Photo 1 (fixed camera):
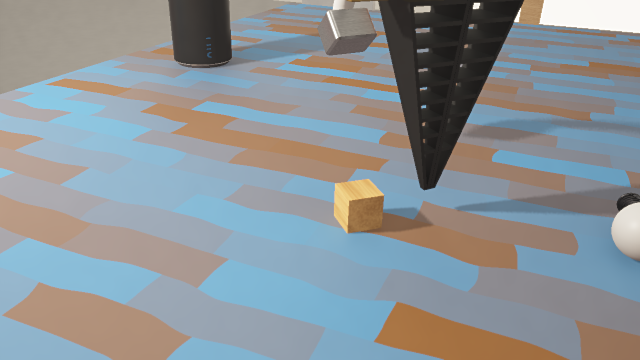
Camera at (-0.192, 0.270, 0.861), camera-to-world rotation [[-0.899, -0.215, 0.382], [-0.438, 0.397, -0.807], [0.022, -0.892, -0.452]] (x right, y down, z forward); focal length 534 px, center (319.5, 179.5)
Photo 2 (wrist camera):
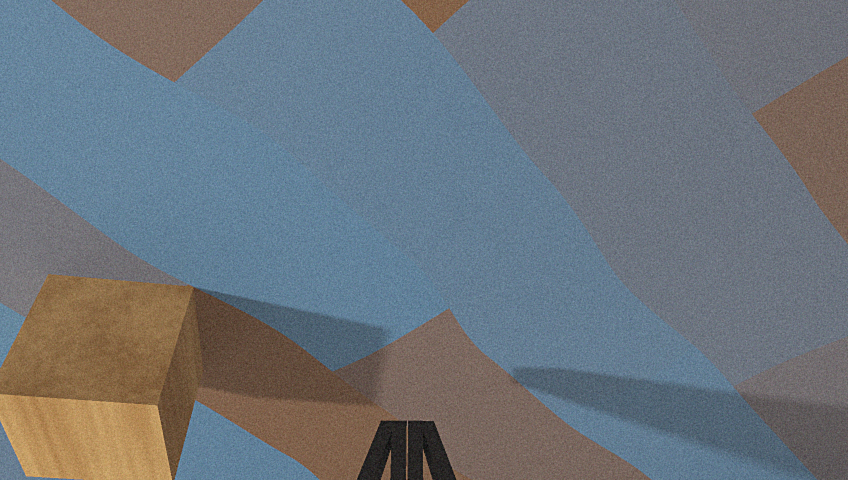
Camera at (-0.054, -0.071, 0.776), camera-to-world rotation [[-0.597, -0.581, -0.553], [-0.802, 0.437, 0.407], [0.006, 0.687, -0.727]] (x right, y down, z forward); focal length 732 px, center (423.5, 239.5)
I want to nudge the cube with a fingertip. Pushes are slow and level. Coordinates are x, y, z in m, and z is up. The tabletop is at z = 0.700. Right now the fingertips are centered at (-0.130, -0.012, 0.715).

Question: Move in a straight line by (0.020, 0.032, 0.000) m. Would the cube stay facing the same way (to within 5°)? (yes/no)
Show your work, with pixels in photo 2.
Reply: The push goes from (407, 428) to (161, 439).
In photo 2, it goes mostly left.
The center of mass is at (111, 380). Projected to the push's height, it's at (101, 406).
The push's line passes below the center of mass.
Pushing left, below the center of mass, turns it clockwise.
Answer: no

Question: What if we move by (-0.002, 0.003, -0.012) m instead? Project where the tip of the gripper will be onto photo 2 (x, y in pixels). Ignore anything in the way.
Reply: (401, 374)
